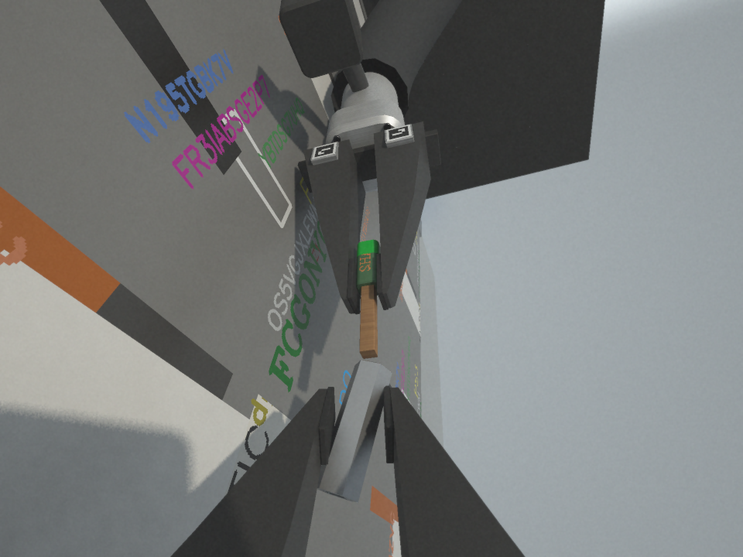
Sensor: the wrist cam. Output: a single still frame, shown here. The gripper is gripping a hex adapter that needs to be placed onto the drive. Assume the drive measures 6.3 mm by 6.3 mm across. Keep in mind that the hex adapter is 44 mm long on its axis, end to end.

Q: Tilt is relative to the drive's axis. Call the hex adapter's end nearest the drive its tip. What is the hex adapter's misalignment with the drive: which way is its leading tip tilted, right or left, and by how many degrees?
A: Right, 16 degrees
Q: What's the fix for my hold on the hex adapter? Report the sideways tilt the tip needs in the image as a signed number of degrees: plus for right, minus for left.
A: -16°
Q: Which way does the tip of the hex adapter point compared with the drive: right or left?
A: Right
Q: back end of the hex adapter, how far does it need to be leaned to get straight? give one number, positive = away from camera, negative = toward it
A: -5°
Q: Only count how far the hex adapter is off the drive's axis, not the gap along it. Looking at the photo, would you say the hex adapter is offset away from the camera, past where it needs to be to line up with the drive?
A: Yes
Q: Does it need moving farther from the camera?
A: No.
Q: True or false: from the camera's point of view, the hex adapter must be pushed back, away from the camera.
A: False
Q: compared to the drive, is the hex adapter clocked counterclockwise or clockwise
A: clockwise
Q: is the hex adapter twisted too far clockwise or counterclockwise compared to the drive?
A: clockwise
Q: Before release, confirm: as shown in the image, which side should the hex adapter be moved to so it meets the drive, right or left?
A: Left
